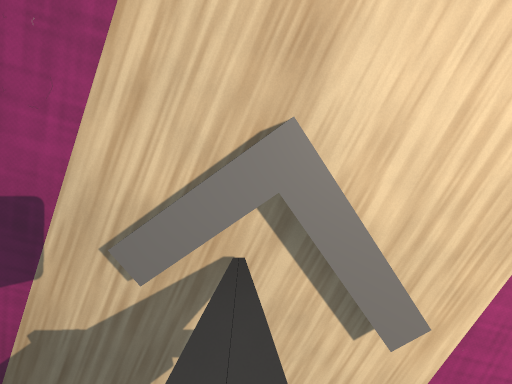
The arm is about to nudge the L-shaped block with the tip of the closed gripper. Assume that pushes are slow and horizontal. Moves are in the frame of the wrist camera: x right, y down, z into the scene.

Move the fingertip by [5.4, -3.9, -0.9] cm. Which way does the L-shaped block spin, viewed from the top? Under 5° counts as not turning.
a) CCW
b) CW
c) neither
c

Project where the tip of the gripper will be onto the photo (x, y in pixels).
[340, 193]

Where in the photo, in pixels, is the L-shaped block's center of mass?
[285, 231]

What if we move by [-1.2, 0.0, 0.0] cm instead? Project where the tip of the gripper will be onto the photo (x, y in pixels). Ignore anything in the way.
[218, 261]
